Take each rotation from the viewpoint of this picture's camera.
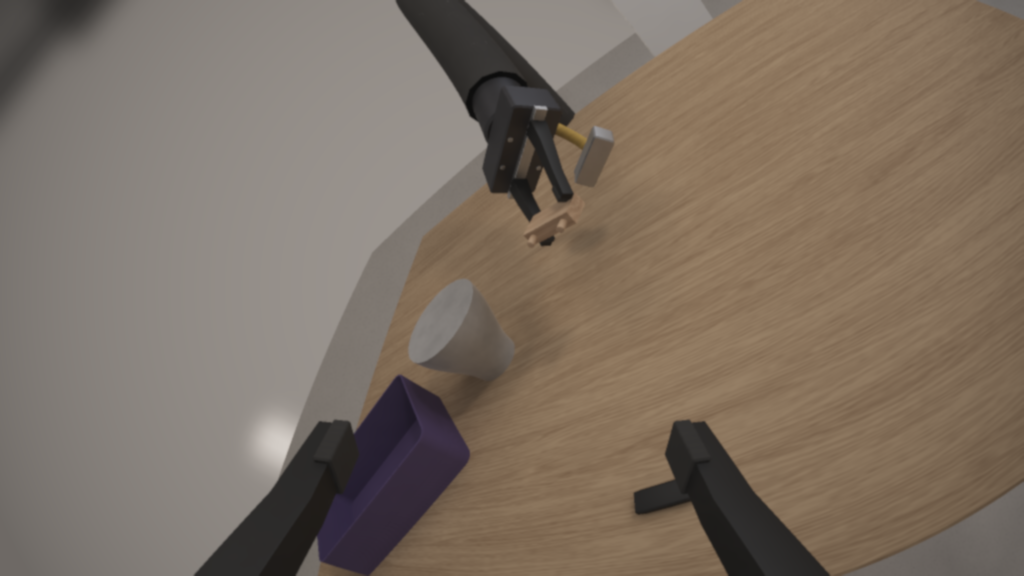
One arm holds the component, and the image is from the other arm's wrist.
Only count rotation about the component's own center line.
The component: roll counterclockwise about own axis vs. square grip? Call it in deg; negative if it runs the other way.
-30.2

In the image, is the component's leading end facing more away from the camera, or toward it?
Toward
